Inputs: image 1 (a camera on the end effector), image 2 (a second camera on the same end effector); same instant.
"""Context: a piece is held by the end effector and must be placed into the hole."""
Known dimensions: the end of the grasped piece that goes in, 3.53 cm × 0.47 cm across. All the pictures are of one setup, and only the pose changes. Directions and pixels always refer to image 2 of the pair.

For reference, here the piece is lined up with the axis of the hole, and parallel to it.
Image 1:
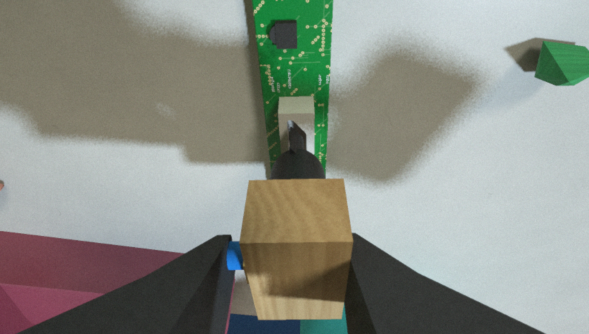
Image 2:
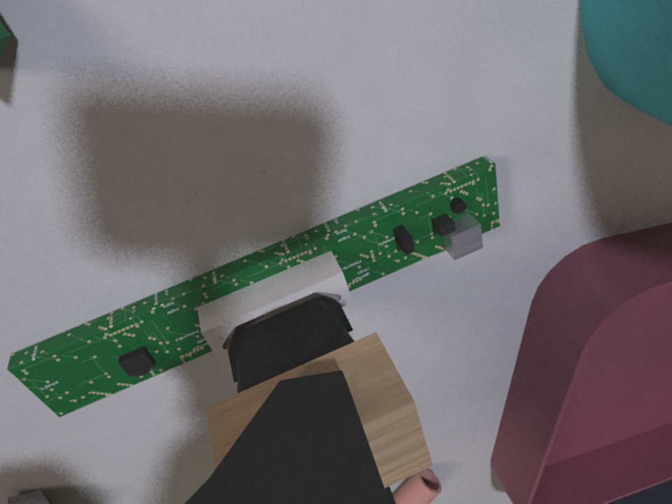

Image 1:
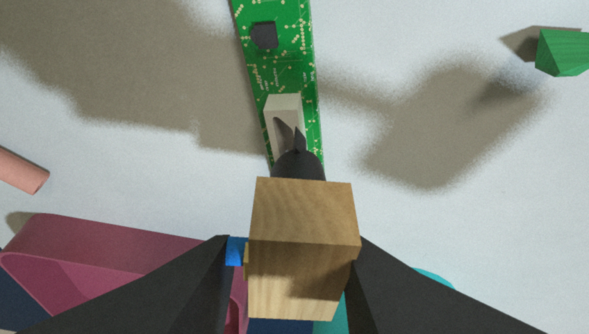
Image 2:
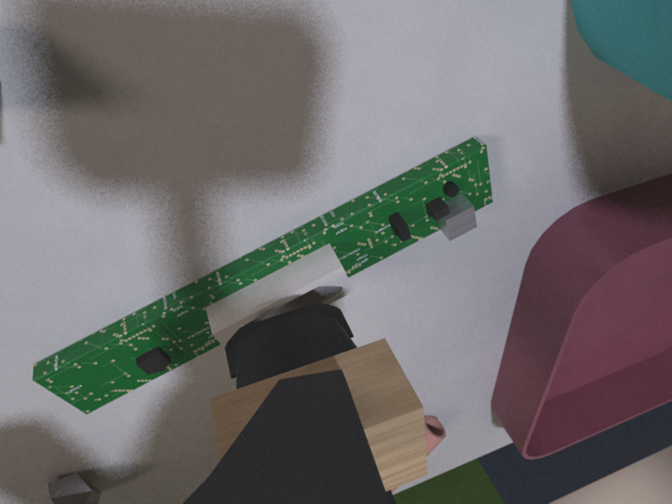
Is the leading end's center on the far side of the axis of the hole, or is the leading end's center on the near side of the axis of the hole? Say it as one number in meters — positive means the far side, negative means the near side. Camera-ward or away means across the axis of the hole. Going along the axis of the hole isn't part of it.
-0.0042
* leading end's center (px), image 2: [281, 319]
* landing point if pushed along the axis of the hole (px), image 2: [275, 306]
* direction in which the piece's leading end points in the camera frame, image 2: [-0.31, -0.55, 0.78]
